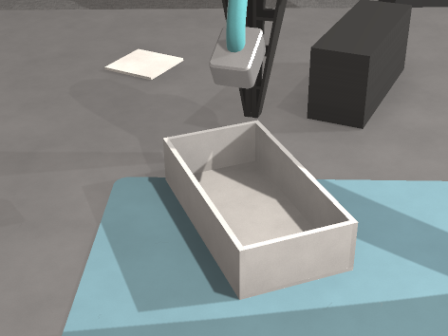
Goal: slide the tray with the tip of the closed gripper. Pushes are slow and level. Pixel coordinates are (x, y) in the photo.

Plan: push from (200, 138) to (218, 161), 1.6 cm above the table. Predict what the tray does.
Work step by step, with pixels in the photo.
In the photo, it goes mostly down.
The center of mass is at (249, 205).
The push's line passes through the center of mass.
Pushing down, through the center of mass, slides it with almost no turn.
Answer: It slides along with almost no turn.
